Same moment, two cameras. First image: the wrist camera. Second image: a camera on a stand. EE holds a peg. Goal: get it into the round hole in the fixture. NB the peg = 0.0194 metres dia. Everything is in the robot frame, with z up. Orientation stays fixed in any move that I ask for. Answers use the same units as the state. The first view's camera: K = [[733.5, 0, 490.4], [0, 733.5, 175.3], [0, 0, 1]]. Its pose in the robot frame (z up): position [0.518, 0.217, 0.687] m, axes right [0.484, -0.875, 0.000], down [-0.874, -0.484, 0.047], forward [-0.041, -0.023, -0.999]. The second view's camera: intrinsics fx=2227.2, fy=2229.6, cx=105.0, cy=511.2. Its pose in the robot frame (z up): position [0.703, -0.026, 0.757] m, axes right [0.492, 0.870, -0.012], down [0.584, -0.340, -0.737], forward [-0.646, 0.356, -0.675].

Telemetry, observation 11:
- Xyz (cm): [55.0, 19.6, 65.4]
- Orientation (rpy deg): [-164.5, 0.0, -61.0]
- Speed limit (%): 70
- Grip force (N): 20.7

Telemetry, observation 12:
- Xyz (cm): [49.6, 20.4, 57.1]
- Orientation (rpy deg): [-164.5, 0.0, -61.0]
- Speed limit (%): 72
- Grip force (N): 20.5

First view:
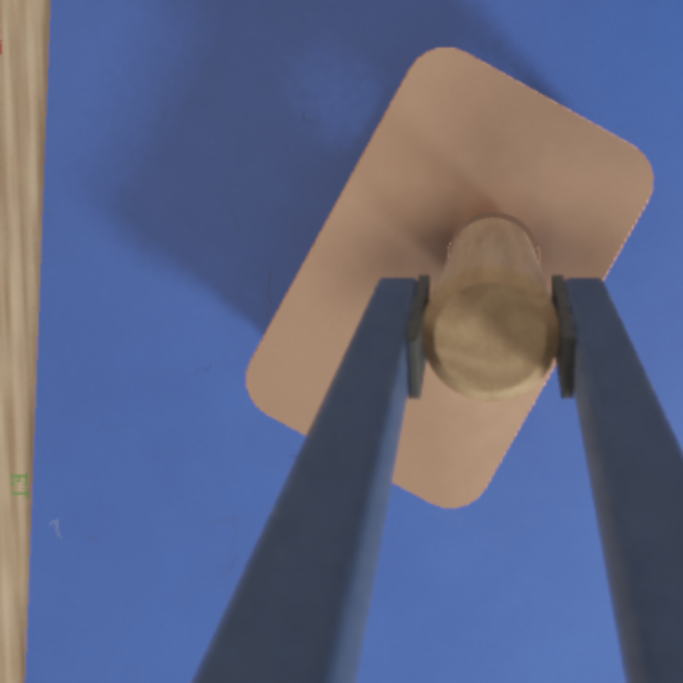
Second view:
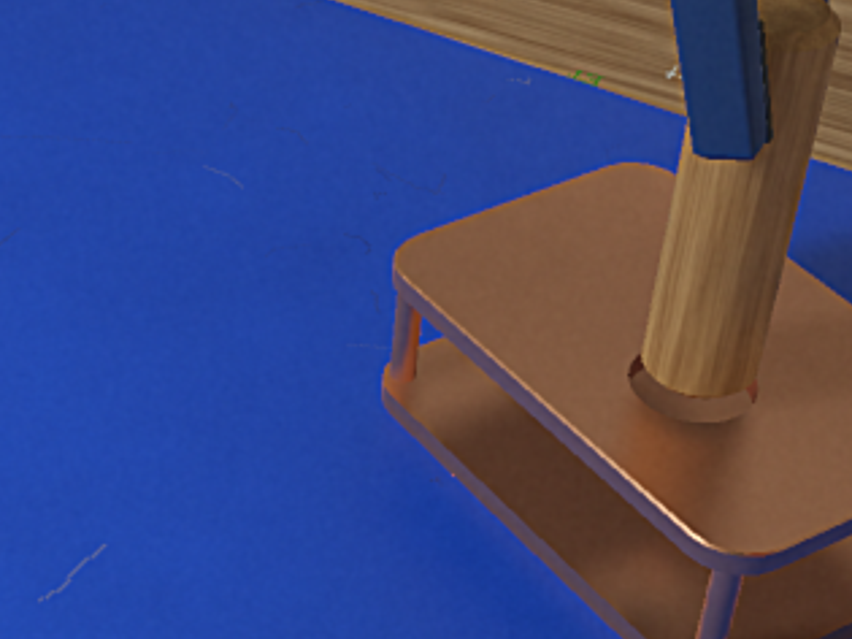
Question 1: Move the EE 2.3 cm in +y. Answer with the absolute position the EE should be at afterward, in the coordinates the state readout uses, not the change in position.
[49.6, 22.7, 57.1]
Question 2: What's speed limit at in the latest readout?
72%
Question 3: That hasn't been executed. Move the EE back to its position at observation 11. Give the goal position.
[55.0, 19.6, 65.4]
